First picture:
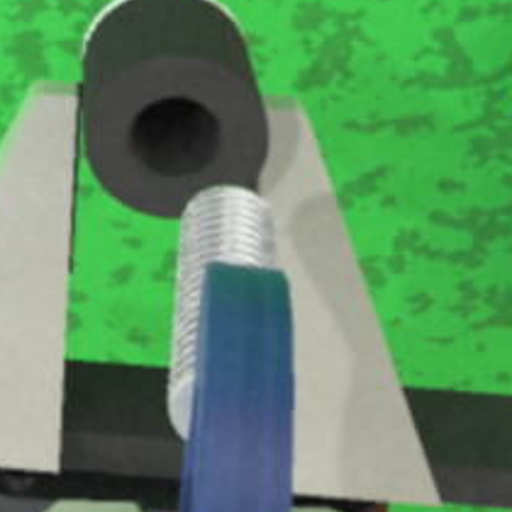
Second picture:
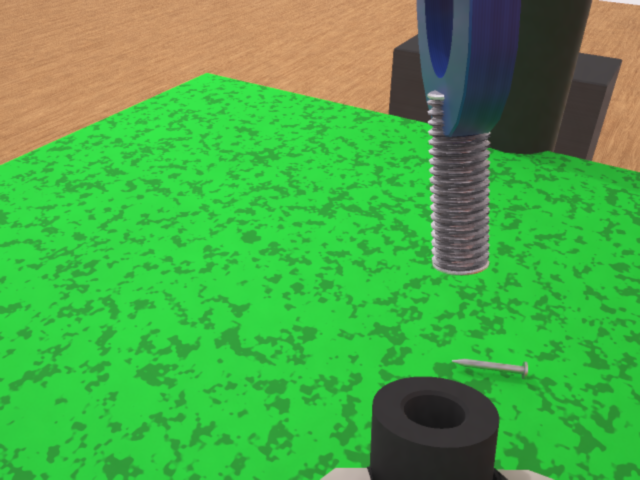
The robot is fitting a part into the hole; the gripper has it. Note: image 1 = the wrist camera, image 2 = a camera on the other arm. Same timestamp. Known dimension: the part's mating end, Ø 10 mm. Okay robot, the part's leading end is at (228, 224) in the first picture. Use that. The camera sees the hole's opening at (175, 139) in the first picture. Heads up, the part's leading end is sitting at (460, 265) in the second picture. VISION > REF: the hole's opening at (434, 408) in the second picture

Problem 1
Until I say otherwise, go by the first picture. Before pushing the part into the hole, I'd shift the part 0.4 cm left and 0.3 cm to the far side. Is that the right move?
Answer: Not yet. Swing the part's back end 6° right, pivoting on its tip. Then make that move, and push it straight in.
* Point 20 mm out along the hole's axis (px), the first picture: (187, 223)
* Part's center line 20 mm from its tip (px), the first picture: (227, 343)
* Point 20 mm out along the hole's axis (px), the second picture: (442, 307)
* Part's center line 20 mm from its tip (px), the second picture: (459, 152)
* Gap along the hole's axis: 2.6 cm
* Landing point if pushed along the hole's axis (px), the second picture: (449, 396)
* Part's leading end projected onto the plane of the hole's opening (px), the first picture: (207, 112)
